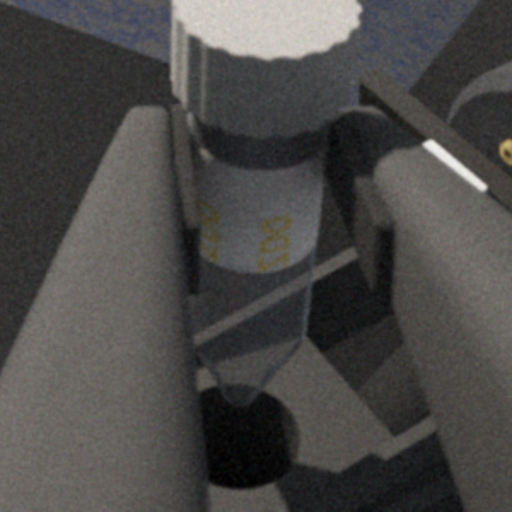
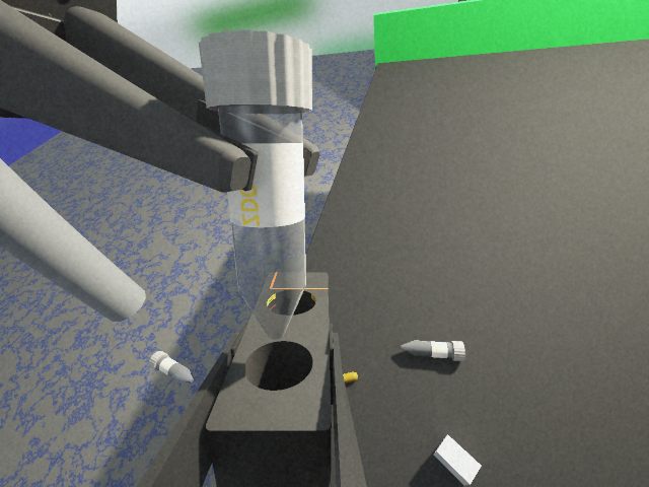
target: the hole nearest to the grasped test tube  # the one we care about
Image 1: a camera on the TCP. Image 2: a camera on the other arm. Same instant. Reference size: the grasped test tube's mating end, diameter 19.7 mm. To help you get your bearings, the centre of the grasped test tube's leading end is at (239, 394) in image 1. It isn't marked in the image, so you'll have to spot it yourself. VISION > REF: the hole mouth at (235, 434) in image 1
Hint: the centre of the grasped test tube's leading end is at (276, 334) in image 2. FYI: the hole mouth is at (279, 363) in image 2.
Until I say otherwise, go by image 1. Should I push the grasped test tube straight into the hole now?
Yes. It's lined up and straight, so guide it straight in.
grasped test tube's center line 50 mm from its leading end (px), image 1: (255, 164)
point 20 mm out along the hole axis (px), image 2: (275, 310)
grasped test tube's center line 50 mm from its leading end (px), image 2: (265, 172)
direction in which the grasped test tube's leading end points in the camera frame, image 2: [0.00, 0.94, 0.34]
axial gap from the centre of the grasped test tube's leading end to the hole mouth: 11 mm
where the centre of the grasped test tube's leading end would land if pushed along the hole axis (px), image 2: (278, 362)
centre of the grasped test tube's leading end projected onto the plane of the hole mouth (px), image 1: (236, 436)
